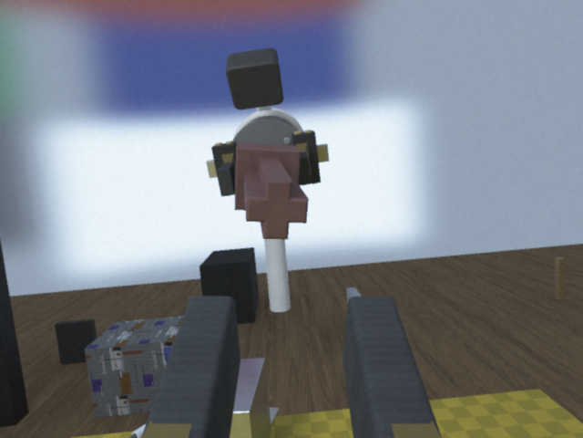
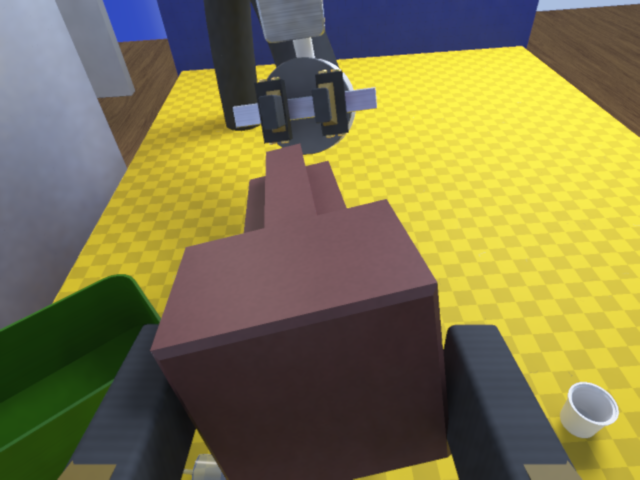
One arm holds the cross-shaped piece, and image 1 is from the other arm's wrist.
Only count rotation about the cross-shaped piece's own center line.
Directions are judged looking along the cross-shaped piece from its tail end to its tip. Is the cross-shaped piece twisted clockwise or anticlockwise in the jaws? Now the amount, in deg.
12 degrees anticlockwise
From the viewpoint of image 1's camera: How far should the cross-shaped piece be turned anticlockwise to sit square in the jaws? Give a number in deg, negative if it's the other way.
+12
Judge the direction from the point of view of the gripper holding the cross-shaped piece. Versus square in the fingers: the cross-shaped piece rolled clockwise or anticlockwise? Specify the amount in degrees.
12 degrees anticlockwise
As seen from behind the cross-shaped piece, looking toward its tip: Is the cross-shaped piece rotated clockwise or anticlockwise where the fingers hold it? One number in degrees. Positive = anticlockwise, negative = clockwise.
+12
